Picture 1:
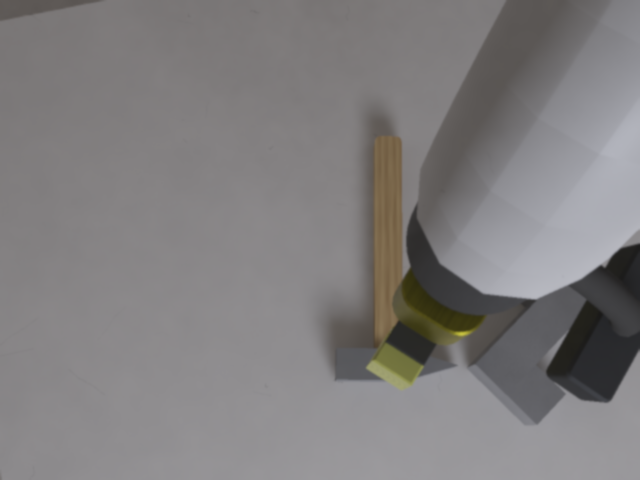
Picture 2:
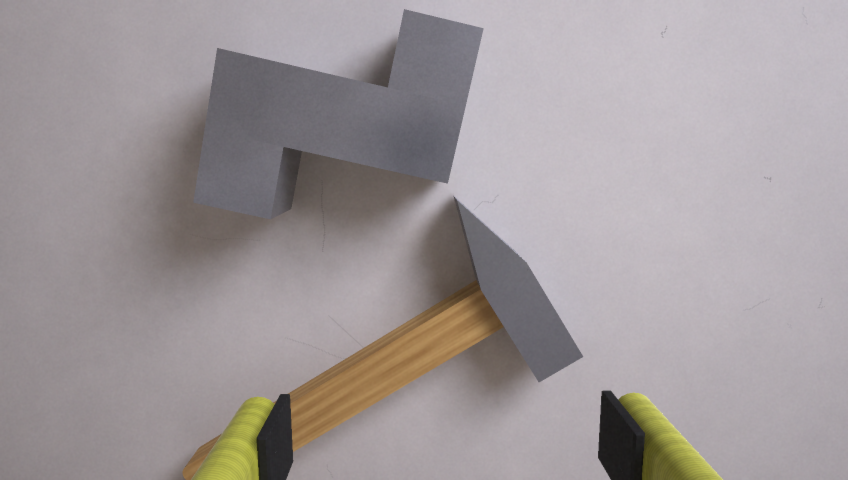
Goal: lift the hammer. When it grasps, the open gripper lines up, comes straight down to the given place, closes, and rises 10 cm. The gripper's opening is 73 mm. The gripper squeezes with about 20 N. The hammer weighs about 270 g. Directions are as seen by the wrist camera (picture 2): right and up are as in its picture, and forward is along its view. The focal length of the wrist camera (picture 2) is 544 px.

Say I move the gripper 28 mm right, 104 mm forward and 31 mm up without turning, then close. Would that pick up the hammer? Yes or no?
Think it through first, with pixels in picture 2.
Open fingertips: (417, 272) and (587, 271)
Their height above the table: 10 mm
Way in: clear.
The fingers overlap it by 12 mm from their tips.
Width at the pads: 30 mm
Once gripped, the pads press on it about 10° from head-on.
Weight: about 270 g
Center of mass: (496, 307), 15 mm horizontally from the middle of where it's gripped
The pads can hold that.
Answer: Yes

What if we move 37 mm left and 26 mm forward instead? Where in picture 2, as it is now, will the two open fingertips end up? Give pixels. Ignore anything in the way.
(184, 396) and (441, 393)

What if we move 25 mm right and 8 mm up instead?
(396, 393) and (702, 390)
